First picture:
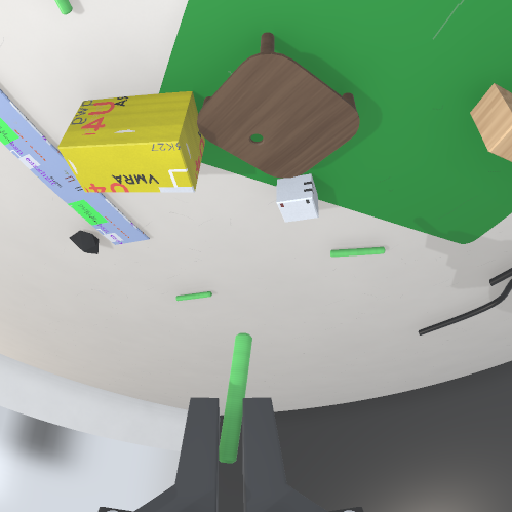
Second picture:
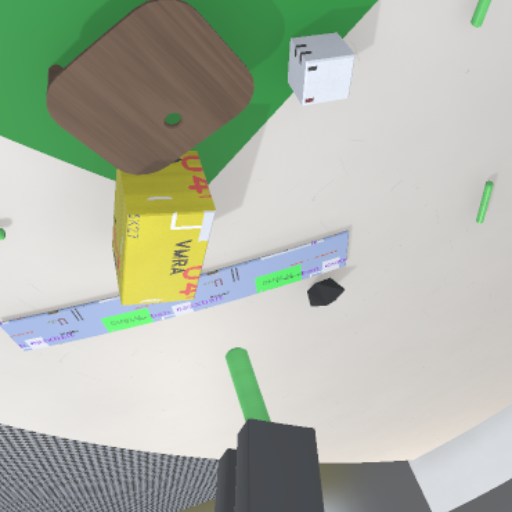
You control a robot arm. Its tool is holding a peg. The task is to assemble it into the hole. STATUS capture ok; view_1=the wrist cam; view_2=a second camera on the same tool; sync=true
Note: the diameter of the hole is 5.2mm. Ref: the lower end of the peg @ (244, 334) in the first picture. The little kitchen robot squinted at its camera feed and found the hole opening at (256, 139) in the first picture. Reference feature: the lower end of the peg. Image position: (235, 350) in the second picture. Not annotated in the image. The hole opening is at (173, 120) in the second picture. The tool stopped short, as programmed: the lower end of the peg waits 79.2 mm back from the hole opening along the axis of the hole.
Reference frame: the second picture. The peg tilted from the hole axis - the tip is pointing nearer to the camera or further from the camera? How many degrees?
2 deg nearer

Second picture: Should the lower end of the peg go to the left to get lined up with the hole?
No

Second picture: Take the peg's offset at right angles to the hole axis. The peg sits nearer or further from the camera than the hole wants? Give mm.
Nearer, 2.2 mm.
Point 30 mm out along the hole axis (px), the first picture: (252, 199)
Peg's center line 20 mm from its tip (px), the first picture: (234, 404)
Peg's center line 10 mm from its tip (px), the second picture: (248, 393)
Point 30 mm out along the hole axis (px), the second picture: (193, 189)
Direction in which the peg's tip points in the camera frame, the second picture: [-0.30, -0.64, 0.71]
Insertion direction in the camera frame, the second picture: [-0.30, -0.61, 0.73]
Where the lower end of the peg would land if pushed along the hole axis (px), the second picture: (166, 116)
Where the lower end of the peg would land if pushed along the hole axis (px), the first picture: (260, 135)
